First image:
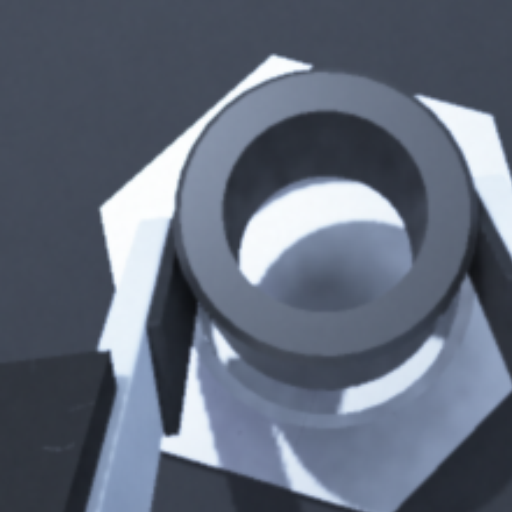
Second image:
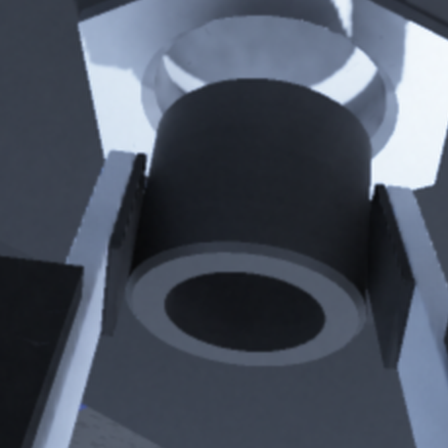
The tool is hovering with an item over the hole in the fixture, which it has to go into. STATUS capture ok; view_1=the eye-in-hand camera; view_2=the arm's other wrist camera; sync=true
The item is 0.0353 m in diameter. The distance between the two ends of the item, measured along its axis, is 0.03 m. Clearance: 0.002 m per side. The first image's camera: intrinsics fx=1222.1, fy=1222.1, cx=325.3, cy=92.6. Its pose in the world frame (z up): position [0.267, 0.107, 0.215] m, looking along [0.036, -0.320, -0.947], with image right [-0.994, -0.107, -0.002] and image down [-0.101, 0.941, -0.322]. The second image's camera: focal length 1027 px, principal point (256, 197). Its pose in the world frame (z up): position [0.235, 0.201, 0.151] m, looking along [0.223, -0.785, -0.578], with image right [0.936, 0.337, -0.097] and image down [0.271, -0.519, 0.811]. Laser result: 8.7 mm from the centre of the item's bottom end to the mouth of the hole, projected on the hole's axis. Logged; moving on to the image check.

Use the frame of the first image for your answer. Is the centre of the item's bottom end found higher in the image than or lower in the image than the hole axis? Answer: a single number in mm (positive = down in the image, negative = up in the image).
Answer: 0
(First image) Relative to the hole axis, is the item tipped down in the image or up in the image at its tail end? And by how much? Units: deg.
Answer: 0 degrees
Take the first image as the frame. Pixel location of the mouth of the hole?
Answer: (326, 273)
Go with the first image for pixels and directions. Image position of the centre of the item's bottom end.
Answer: (326, 259)
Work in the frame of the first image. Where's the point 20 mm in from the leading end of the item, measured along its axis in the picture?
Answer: (325, 228)
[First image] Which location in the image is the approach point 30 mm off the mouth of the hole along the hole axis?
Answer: (326, 228)
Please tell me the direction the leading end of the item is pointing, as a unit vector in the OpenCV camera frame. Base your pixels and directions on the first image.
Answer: [0.00, 0.32, 0.95]
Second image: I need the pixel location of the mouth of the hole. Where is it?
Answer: (268, 109)
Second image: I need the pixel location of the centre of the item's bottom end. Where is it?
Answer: (263, 151)
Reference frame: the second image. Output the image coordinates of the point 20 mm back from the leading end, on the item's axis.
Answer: (251, 255)
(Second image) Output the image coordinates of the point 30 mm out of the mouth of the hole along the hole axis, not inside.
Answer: (250, 261)
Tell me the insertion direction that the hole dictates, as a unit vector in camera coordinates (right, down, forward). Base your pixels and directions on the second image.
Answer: [0.10, -0.81, 0.58]
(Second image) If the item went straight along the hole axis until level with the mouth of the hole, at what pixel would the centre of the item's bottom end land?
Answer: (268, 110)
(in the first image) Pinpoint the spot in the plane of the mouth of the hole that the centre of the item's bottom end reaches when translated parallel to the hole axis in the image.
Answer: (326, 271)
